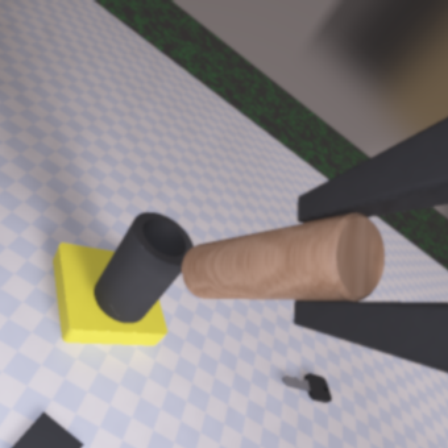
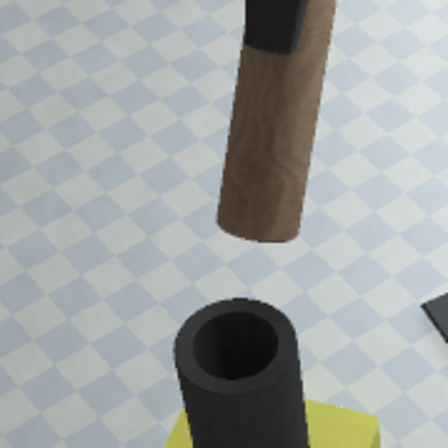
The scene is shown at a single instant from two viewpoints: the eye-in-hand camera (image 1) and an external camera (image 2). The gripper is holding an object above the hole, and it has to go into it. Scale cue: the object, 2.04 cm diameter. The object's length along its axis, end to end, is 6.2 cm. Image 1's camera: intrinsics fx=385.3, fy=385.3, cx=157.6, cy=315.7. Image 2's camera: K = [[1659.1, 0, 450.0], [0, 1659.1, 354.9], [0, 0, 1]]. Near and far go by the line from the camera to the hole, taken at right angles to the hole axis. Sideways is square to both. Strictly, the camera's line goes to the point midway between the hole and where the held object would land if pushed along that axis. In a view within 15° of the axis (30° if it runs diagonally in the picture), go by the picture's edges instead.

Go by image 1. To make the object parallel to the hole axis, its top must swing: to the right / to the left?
left

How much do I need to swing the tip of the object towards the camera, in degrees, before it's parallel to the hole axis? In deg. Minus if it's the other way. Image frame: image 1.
28

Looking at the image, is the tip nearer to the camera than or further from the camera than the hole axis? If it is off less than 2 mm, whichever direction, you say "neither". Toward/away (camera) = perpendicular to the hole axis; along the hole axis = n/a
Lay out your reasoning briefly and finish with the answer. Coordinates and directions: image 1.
Image 1: tip at (203,271), hole at (164,237)
Image 2: tip at (256,231), hole at (235,345)
Let g be the gap along the axis, d the offset away from image 1's camera, and s the offset to the right in image 1
s ≈ 20.3 mm
In image 1 it looks -1.7 mm out along the axis: 0.81 g + 0.58 d - 0.04 s = -1.7
In image 2 it looks 9.7 mm across the axis (right is positive): -0.94 d - 0.33 s = 9.7
Solving: g = 11.4 mm, d = -17.4 mm
So: nearer
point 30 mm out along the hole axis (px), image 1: (204,182)
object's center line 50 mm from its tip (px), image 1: (317,261)
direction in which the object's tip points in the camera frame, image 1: [-0.49, -0.05, 0.87]
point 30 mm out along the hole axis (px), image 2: (221,264)
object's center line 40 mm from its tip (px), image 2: (281,71)
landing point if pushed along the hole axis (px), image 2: (260,261)
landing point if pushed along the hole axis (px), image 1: (187,289)

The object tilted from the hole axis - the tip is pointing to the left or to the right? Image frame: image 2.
left
